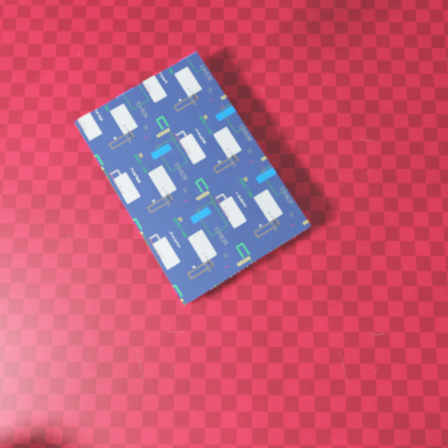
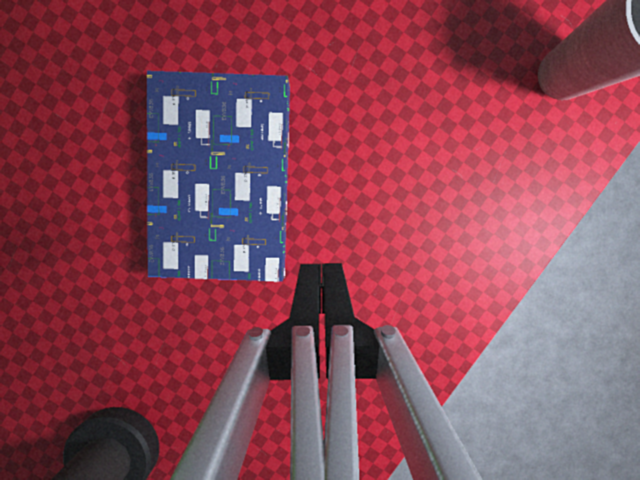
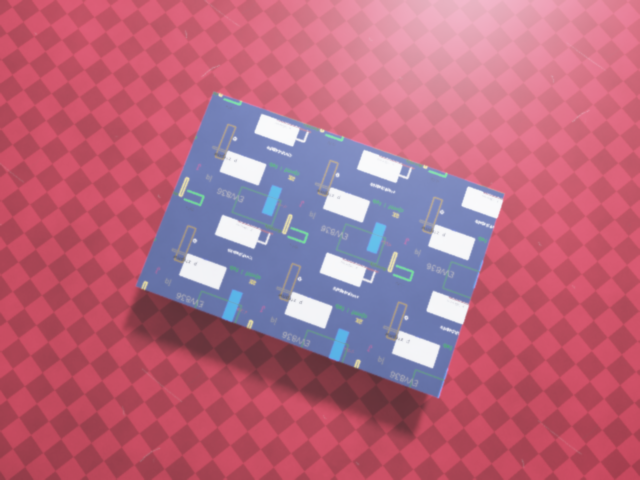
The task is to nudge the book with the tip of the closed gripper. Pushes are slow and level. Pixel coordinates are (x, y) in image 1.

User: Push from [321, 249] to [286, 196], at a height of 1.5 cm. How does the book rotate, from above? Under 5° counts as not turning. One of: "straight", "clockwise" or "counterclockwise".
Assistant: counterclockwise
